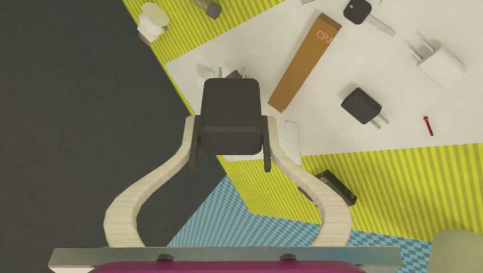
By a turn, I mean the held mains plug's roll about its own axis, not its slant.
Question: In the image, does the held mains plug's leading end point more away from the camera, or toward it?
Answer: away
